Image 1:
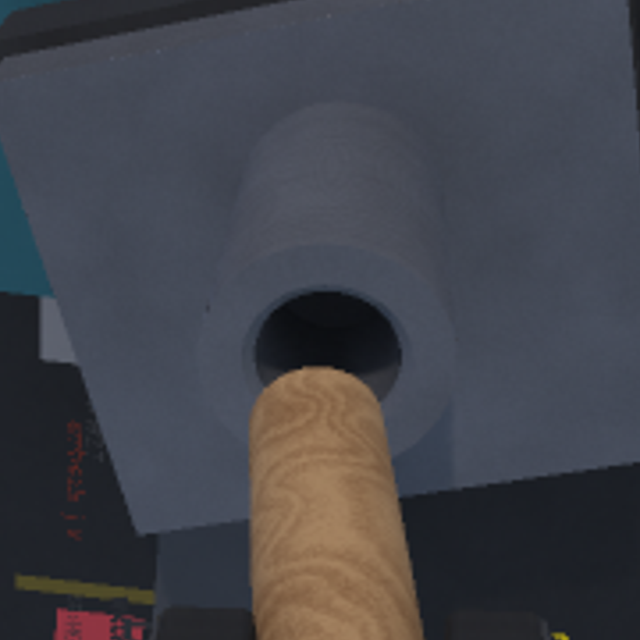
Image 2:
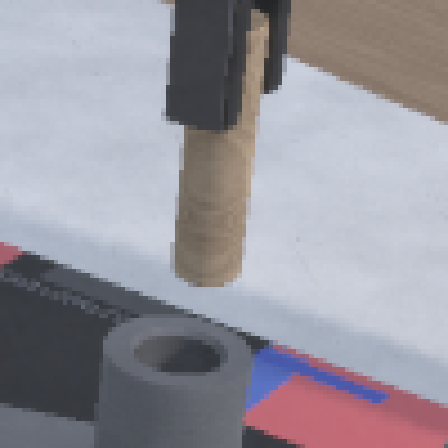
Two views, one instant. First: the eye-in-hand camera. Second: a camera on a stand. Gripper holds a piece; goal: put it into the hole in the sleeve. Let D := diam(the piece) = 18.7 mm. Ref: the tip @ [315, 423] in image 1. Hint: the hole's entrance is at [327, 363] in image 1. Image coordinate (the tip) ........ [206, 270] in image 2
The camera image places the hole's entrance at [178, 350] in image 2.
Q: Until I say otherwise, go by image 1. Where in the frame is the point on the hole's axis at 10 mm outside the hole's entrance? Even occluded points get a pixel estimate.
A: [324, 395]
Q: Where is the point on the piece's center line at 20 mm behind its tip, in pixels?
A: [324, 504]
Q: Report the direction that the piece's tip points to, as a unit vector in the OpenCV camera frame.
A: [-0.06, -0.52, 0.85]
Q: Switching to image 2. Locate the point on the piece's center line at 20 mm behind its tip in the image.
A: [212, 206]
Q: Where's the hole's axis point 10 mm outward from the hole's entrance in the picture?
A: [182, 318]
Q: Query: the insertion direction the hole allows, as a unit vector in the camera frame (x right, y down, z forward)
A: [-0.05, 0.86, 0.51]
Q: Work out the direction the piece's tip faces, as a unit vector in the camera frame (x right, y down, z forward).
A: [-0.01, 0.81, 0.58]
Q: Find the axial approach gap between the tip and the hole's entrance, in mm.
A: 26
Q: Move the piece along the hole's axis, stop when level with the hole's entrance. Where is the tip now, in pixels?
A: [195, 354]
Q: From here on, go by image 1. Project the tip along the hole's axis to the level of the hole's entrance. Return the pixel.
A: [324, 336]
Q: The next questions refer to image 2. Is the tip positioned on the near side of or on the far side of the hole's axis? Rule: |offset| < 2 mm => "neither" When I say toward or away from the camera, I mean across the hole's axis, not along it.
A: neither
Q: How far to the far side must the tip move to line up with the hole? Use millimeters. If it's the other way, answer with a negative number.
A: +1
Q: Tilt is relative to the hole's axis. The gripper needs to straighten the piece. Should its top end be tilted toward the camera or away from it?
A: away
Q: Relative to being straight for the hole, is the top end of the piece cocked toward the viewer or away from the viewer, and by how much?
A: Toward the viewer, 5.7°
